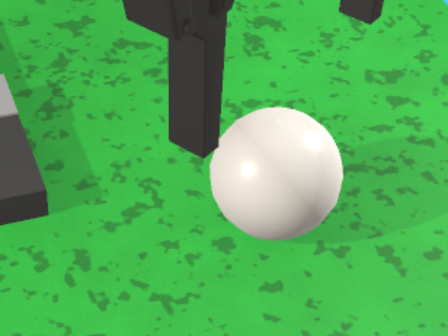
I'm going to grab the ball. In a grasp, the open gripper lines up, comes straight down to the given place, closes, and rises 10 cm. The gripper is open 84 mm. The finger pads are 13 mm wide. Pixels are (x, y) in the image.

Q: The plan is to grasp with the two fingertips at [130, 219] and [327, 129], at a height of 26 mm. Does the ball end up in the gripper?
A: Yes
